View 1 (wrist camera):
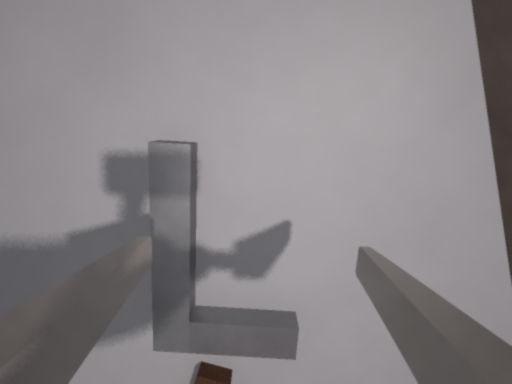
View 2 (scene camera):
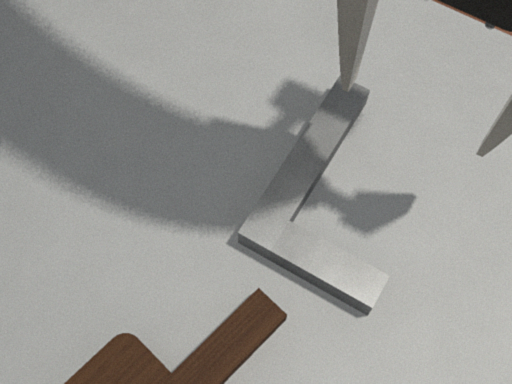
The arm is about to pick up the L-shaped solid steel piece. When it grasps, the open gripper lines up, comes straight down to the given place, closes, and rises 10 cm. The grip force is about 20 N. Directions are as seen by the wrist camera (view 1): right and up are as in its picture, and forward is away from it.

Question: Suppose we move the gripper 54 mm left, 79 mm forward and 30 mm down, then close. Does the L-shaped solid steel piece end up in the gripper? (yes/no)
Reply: yes
